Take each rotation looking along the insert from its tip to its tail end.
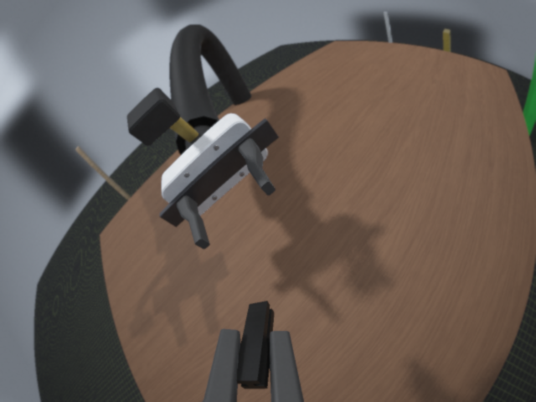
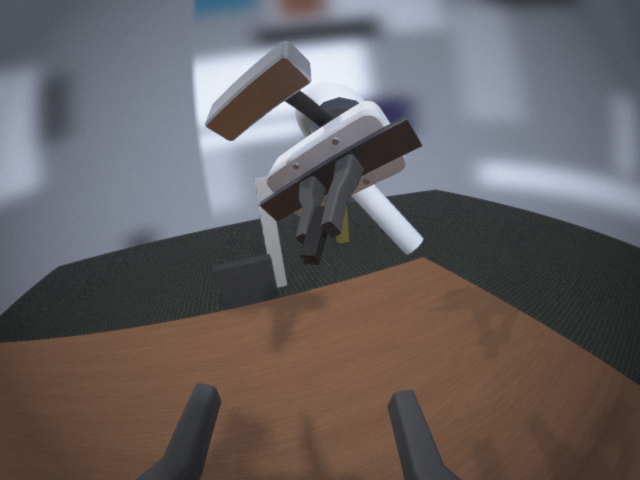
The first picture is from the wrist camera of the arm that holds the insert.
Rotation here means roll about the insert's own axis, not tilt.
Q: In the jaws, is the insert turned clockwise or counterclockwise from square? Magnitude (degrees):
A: clockwise, 25°

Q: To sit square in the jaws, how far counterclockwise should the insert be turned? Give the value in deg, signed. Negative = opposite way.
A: +25

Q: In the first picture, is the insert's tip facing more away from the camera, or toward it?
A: away
